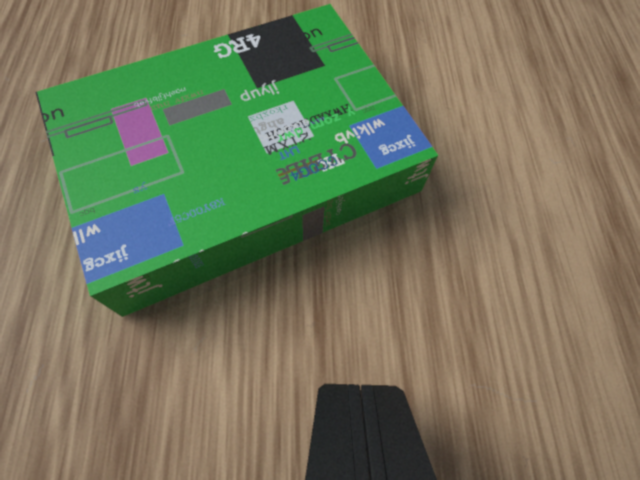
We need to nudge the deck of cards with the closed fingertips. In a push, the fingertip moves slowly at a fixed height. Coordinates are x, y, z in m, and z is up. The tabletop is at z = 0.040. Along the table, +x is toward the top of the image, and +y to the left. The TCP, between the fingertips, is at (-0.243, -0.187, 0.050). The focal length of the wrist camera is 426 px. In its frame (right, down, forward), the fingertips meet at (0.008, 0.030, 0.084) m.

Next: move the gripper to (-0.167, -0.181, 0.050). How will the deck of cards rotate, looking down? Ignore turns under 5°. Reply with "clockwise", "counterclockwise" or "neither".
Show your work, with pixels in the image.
The push goes from (359, 391) to (327, 95).
In the image, it goes mostly up.
The center of mass is at (237, 143). Projected to the push's height, it's at (236, 138).
The push's line passes right of the center of mass.
Pushing up, right of the center of mass, turns it counterclockwise.
Answer: counterclockwise
